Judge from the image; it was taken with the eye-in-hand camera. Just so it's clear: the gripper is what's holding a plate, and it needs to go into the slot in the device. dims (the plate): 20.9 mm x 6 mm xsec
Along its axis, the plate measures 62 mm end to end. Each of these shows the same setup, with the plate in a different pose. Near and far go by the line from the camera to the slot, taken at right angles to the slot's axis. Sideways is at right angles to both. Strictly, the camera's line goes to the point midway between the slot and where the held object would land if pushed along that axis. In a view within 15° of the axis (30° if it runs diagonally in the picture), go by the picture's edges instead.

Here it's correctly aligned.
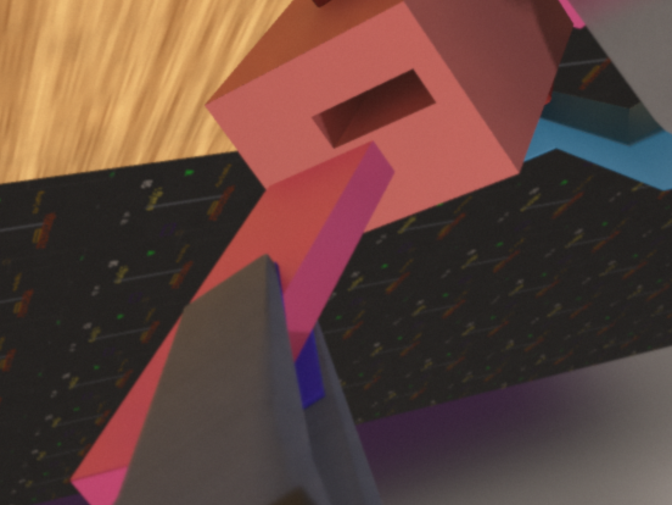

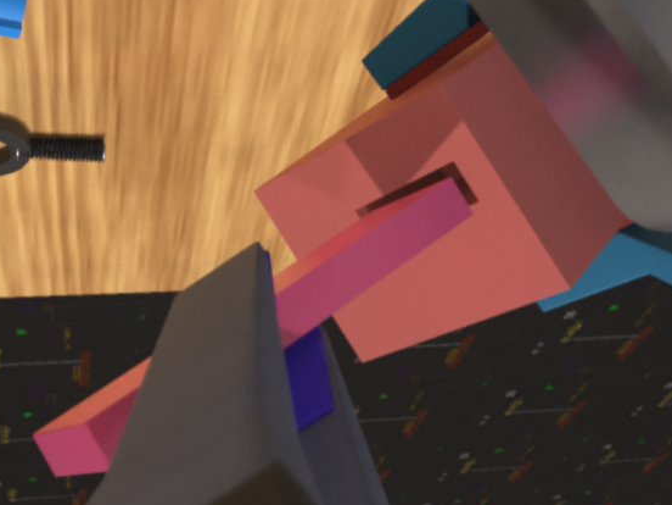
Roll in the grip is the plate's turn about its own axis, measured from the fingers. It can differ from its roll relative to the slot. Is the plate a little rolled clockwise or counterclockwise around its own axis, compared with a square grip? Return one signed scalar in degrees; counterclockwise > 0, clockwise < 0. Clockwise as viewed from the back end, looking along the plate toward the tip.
10.3
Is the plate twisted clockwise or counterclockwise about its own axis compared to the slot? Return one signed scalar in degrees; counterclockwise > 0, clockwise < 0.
0.3
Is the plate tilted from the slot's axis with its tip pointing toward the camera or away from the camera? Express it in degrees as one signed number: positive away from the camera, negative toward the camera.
-12.7
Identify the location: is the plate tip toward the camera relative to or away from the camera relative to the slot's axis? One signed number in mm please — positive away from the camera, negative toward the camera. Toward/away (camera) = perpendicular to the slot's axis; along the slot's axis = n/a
-5.4
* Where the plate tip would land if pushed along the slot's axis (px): (440, 194)

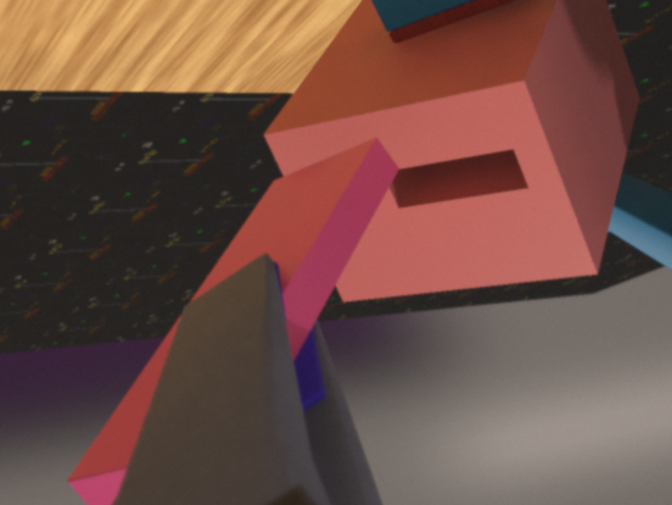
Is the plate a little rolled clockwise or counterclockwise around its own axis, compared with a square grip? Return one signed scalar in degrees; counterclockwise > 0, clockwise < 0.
0.0
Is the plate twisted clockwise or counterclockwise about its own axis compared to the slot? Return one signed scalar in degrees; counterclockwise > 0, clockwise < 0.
12.4
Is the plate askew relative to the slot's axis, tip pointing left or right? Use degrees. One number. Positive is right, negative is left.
0.7
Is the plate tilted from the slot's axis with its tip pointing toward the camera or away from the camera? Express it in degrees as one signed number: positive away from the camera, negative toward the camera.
-2.0
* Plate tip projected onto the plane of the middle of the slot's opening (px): (353, 143)

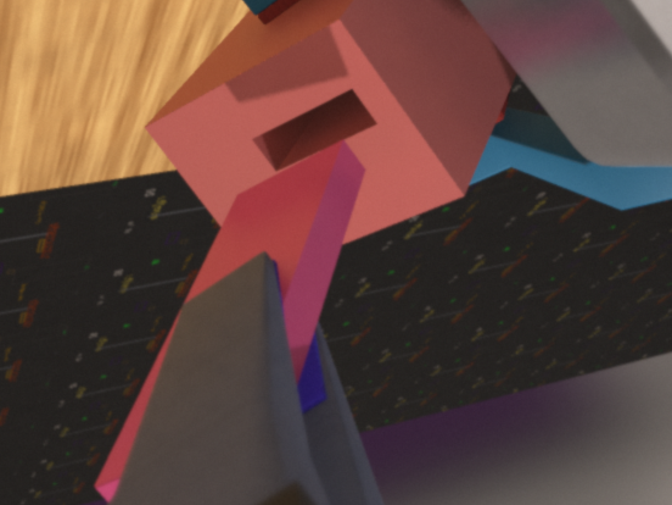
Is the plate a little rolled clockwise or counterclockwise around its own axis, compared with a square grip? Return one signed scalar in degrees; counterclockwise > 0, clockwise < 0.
0.0
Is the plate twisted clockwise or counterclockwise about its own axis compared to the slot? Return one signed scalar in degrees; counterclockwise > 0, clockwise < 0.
-1.0
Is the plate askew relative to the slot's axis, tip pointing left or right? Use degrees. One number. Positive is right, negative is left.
-5.8
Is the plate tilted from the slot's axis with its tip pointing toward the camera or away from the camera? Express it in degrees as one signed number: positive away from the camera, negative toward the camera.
6.9
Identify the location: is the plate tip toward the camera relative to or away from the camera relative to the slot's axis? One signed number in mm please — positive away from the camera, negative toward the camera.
1.3
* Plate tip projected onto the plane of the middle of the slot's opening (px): (323, 146)

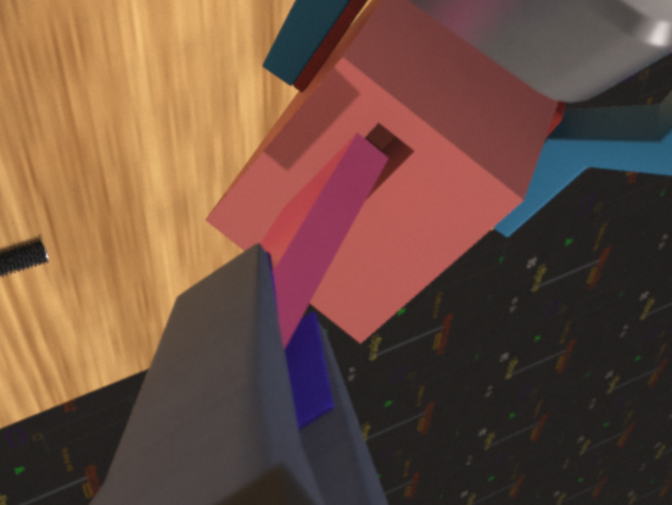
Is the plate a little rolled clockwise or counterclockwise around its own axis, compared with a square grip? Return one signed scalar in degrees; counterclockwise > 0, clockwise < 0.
18.1
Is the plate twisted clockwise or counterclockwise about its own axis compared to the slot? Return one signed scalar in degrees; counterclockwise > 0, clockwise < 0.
-1.6
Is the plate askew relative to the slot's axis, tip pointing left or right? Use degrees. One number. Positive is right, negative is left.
0.0
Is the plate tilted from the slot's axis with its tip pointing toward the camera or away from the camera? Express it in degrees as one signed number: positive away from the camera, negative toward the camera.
0.0
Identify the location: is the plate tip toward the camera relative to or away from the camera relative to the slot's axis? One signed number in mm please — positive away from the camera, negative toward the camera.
-2.0
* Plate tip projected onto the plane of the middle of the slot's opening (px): (347, 160)

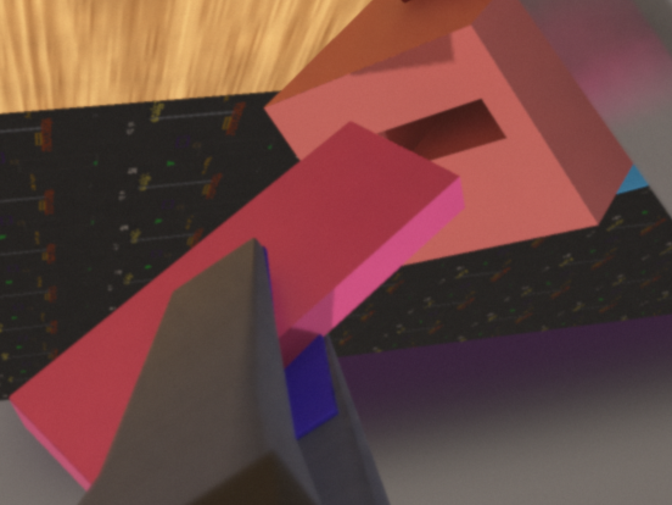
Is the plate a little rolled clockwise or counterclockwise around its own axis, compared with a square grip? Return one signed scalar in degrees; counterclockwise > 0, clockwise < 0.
-30.4
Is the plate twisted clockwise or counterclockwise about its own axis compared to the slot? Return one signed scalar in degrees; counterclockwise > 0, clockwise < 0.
-31.4
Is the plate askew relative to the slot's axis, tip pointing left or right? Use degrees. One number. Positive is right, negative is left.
9.1
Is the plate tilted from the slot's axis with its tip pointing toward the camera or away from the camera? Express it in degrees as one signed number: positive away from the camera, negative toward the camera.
-14.0
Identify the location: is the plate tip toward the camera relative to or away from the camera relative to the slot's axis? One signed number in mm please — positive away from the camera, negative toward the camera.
-2.0
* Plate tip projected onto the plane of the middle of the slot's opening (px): (437, 124)

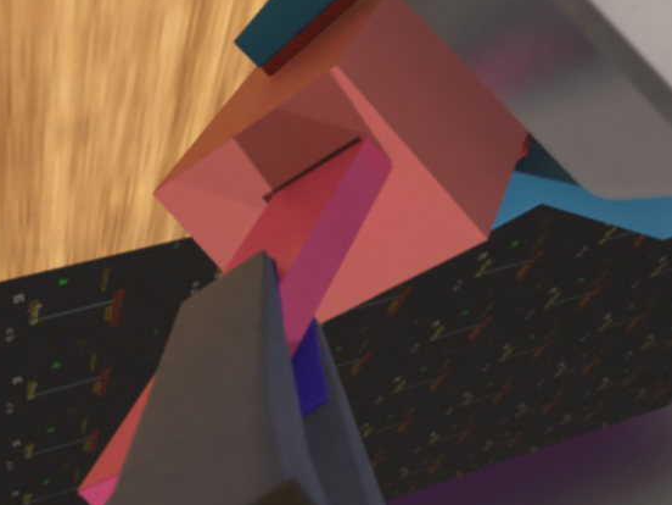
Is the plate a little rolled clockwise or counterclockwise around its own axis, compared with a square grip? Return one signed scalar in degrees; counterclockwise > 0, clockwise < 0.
6.9
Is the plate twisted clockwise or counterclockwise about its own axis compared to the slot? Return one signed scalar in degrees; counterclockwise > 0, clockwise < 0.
-0.2
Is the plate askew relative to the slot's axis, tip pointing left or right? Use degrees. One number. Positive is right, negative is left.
0.0
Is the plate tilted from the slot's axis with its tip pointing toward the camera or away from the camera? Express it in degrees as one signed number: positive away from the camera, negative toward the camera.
-0.2
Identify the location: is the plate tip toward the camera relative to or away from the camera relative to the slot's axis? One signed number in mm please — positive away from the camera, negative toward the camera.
-1.8
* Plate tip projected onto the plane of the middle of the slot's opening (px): (332, 179)

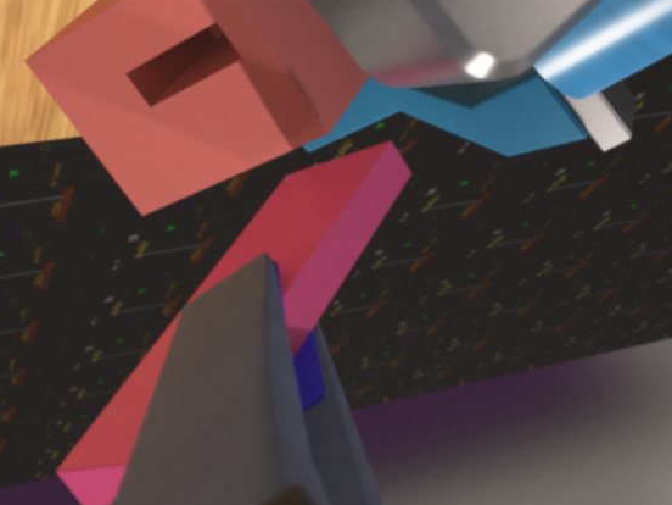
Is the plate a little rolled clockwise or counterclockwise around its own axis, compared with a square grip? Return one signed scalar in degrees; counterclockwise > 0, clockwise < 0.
-2.3
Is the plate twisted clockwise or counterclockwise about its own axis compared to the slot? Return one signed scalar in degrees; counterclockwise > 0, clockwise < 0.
-2.4
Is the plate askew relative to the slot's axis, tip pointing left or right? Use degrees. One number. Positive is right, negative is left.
1.6
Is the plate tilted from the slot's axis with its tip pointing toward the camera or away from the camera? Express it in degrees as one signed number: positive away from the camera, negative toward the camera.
-3.0
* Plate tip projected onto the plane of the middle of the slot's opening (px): (357, 157)
